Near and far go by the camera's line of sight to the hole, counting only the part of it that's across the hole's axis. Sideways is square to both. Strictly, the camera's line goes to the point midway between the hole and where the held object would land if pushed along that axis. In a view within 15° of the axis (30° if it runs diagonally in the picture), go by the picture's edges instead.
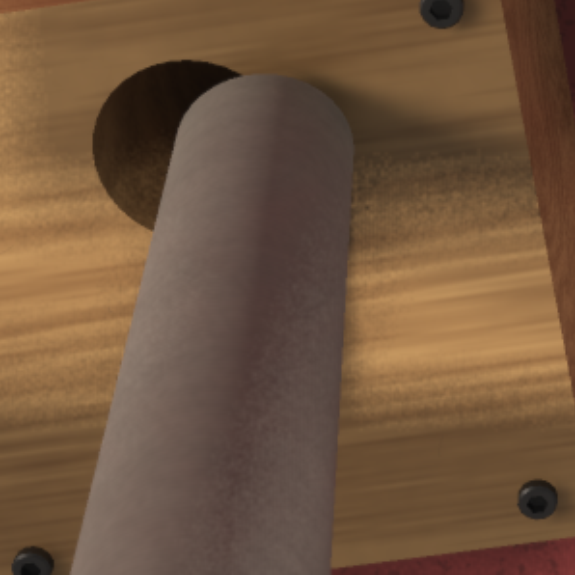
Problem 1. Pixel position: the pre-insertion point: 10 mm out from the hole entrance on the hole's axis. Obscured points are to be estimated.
(167, 203)

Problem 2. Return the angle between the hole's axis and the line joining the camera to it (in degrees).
30°

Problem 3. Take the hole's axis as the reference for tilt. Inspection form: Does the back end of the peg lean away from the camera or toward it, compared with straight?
The back end leans 3° away from the camera.

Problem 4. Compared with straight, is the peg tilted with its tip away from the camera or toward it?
It's tilted with its tip toward the camera.

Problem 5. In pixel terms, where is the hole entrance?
(193, 152)

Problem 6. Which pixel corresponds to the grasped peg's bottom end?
(265, 150)

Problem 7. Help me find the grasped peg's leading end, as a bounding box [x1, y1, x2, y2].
[175, 74, 353, 224]

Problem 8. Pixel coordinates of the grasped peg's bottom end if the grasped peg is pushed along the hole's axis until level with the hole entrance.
(267, 144)

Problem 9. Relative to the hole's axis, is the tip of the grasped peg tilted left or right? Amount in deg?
Left, 8°

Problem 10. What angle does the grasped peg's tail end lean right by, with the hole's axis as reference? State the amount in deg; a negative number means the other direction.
8

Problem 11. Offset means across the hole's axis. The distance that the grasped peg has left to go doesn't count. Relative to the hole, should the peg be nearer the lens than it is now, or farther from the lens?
Farther

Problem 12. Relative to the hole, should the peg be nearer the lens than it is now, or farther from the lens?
Farther

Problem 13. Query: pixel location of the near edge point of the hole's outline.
(230, 69)

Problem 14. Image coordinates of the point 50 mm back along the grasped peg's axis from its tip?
(204, 560)
